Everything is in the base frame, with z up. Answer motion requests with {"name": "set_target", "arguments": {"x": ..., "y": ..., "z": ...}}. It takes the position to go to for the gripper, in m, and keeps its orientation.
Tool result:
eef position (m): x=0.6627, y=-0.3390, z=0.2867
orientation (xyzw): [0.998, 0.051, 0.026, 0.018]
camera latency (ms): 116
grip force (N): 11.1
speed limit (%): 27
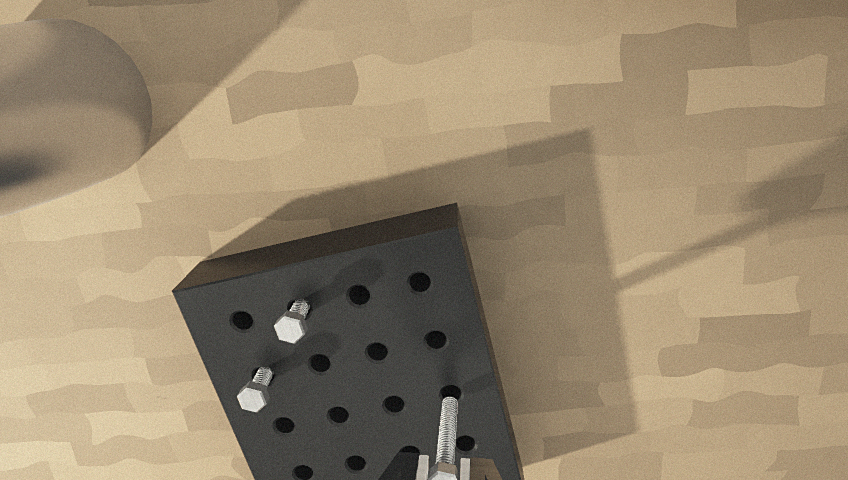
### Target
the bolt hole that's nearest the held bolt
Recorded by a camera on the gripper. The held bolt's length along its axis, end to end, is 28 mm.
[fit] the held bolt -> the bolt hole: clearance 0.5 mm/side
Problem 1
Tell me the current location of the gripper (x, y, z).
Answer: x=0.6627, y=-0.3390, z=0.2867
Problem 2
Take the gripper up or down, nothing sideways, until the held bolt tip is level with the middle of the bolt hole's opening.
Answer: {"name": "set_target", "arguments": {"x": 0.6627, "y": -0.3390, "z": 0.2838}}
